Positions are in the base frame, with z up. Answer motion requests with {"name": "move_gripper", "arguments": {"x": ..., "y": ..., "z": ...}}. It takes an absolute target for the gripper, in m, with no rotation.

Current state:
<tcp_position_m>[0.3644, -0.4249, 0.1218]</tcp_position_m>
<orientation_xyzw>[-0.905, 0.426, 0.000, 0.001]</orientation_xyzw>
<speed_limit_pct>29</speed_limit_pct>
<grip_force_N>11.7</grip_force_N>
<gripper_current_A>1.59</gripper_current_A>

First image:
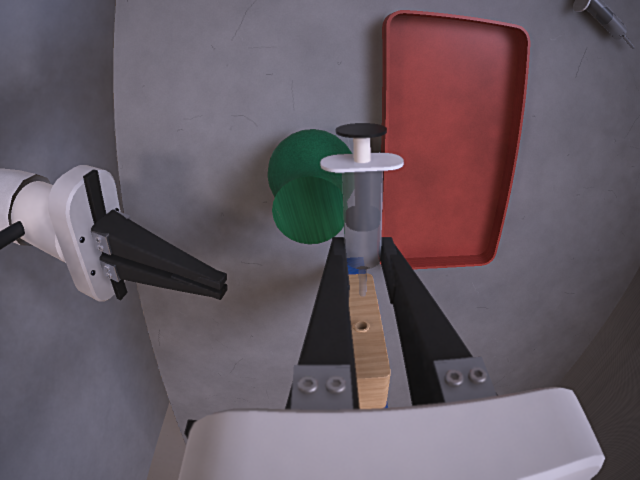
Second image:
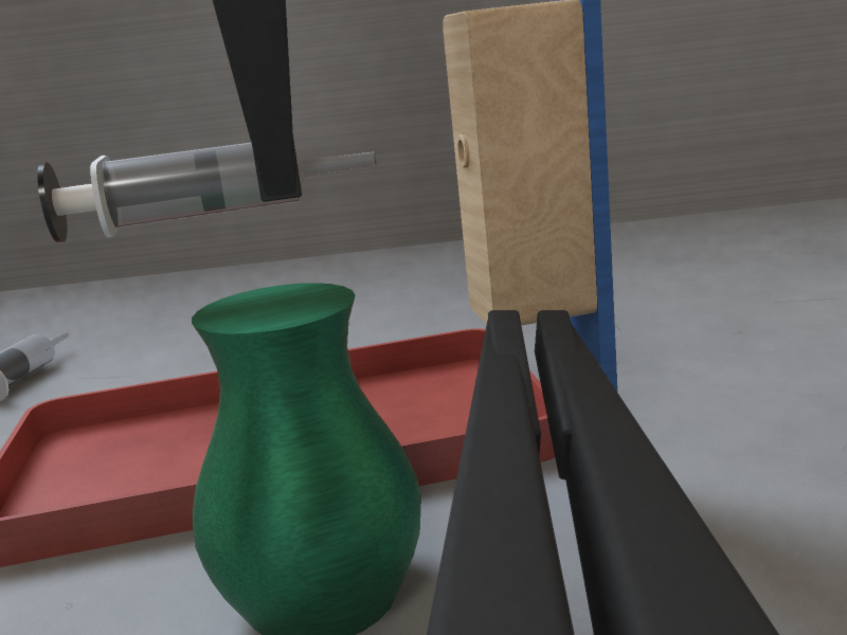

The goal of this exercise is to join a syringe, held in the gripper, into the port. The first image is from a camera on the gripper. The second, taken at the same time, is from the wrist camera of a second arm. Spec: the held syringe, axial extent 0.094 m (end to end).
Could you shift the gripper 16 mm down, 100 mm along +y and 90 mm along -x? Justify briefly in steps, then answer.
Now at [0.3644, -0.4249, 0.1218]
Move by [-0.0900, 0.1000, -0.0160]
x: 0.3644 - 0.0900 = 0.2744
y: -0.4249 + 0.1000 = -0.3249
z: 0.1218 - 0.0160 = 0.1058
So: {"name": "move_gripper", "arguments": {"x": 0.2744, "y": -0.3249, "z": 0.1058}}
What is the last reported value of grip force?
11.7 N
